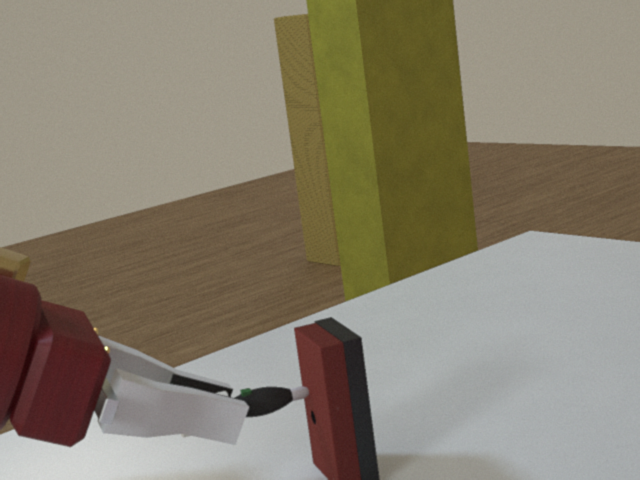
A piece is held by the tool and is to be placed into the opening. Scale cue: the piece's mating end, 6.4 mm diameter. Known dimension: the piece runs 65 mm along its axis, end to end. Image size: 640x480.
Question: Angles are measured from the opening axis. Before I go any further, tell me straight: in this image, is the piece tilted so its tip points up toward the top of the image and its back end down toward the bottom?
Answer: No

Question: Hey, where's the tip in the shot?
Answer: (307, 391)

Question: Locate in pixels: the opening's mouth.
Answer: (313, 417)

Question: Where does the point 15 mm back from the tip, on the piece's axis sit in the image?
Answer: (279, 397)

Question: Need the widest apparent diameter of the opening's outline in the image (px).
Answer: 15

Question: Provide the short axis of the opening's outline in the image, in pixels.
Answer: 4

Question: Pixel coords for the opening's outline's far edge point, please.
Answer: (311, 417)

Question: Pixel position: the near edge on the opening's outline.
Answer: (315, 417)

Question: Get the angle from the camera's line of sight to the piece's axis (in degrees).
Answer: 74.3

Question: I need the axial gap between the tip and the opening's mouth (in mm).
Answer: 0.2

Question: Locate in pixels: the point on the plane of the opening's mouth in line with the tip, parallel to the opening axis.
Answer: (308, 391)

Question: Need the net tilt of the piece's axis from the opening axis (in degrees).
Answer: 1.9
